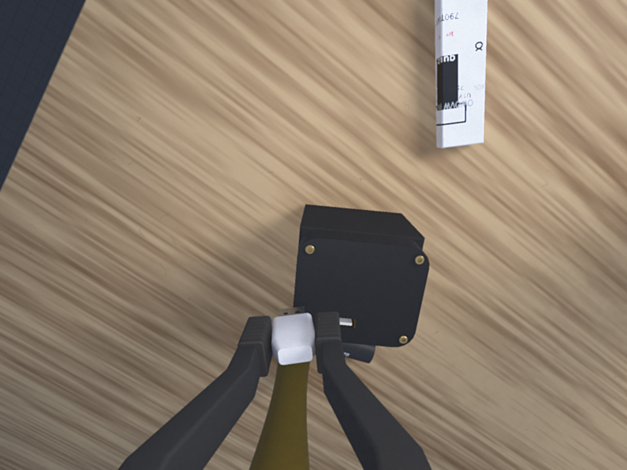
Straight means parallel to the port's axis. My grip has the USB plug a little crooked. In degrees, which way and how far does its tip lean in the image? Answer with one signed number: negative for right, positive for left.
7°
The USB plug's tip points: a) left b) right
a
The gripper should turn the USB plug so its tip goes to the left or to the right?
So the tip goes to the right.
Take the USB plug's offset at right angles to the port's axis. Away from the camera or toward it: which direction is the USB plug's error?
Toward the camera.
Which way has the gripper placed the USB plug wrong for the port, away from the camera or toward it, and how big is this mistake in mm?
Toward the camera, 6.6 mm.
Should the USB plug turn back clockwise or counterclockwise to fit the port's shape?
clockwise
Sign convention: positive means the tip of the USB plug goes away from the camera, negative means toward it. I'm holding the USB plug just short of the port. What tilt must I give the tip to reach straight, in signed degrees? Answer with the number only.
-6
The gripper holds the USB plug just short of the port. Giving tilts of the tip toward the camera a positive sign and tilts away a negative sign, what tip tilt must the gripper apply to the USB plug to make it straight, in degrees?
+6°
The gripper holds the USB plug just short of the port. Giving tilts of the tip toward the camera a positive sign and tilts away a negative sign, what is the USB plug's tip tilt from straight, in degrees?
-6°
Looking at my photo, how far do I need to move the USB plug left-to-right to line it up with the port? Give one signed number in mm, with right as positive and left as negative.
+24.6 mm
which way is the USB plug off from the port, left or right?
left
